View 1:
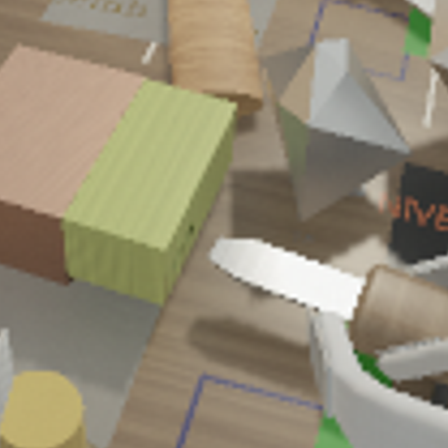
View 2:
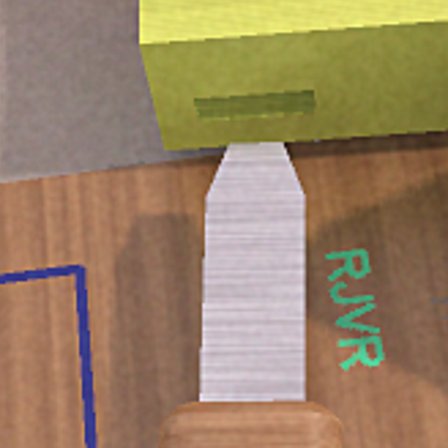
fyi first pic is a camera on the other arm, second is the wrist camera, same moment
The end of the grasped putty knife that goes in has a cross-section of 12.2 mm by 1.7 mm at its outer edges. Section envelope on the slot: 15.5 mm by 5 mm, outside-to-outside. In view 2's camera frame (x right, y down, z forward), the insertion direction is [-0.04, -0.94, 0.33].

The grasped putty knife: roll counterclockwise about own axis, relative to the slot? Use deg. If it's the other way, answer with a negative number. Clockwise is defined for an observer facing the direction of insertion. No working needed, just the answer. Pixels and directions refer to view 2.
0

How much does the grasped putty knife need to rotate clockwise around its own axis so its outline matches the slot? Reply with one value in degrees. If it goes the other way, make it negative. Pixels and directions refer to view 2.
0

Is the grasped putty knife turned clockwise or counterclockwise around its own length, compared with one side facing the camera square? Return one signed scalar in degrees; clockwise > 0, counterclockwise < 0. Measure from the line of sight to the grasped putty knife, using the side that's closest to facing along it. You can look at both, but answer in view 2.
-4

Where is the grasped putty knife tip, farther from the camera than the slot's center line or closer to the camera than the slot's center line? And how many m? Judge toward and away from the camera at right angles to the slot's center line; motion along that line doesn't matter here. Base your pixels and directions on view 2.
closer, 0.0025 m

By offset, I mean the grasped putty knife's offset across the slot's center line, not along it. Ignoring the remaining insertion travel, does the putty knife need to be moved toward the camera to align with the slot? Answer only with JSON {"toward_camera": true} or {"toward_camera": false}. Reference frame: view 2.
{"toward_camera": false}
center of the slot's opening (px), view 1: (183, 245)
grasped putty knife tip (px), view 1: (213, 248)
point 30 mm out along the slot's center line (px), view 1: (301, 282)
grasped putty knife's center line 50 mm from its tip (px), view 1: (409, 321)
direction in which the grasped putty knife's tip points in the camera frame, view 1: [-0.91, -0.35, 0.22]
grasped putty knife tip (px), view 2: (256, 144)
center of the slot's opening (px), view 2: (255, 106)
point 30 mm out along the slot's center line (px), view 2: (265, 312)
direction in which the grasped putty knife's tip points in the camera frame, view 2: [0.02, -0.95, 0.31]
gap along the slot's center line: 0.0076 m
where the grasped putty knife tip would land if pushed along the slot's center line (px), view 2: (254, 94)
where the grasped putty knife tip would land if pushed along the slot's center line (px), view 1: (184, 239)

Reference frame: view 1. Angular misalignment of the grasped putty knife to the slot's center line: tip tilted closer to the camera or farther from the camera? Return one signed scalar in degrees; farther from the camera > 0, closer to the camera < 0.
+1

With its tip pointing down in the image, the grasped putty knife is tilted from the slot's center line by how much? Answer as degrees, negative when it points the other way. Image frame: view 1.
-3

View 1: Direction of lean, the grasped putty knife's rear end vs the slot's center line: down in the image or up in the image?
down
